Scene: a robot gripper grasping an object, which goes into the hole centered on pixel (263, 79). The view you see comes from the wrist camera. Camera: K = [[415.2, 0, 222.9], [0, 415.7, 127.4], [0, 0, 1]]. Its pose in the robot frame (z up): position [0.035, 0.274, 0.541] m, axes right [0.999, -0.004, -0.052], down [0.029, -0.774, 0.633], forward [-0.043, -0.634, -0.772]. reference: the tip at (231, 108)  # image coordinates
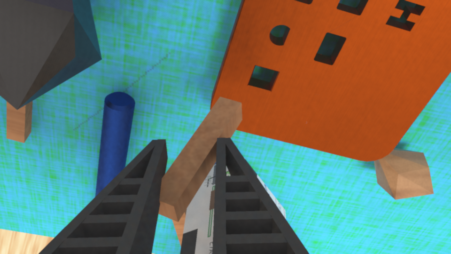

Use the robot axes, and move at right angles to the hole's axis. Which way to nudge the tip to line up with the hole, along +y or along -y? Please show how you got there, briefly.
Move right ≈ 10.0 mm, along [1.00, 0.02, 0.00]
Move to the far side ≈ -1.7 mm, along [0.02, -1.00, 0.00]
y: 10.0 × 0.02 + -1.7 × -1.0 = 1.9 mm
Answer: +y

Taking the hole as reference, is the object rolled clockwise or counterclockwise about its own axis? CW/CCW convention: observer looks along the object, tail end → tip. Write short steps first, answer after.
Across its tip, its midline runs from (220, 105) to (241, 111)
Matched to the hole, that would run from (221, 102) to (241, 113)
So it's rolled about 17° counterclockwise
Answer: Counterclockwise

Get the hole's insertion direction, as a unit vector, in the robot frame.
[0.00, 0.00, -1.00]

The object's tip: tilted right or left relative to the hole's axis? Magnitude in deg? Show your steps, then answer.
Tip at (231, 108)
30 mm back along its center line: (182, 181)
If it were straight, that would be at (226, 179)
The difference has a component of 46.0 px left
At about 3.87 px/mm, that's 46.0 / 3.87 = 11.9 mm
Its tail end leans asin(11.9 / 30) = 23° that way, so its tip points right
Answer: 23° right

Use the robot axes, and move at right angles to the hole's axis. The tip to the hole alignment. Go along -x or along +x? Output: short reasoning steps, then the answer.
Move right ≈ 10.0 mm, along [1.00, 0.02, 0.00]
Move to the far side ≈ -1.7 mm, along [0.02, -1.00, 0.00]
x: 10.0 × 1.0 + -1.7 × 0.02 = 10.0 mm
Answer: +x

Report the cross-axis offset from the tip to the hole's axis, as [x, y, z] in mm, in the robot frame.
[10.0, 1.9, 0.0]

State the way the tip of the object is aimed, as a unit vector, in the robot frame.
[0.39, 0.13, -0.91]

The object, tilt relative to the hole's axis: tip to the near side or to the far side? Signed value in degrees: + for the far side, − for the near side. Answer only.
-8

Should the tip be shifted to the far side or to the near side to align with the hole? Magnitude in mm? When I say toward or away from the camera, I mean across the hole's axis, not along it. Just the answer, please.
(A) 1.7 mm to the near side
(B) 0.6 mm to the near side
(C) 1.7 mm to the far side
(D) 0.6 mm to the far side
A

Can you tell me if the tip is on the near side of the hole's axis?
No
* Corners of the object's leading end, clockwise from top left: (220, 96), (241, 102), (242, 119), (221, 113)
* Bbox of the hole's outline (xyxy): [248, 66, 278, 91]
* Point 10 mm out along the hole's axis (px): (263, 96)
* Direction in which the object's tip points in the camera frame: [0.44, -0.67, 0.60]
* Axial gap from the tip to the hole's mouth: 13.9 mm
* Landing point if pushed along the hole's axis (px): (232, 83)
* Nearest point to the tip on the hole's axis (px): (264, 104)
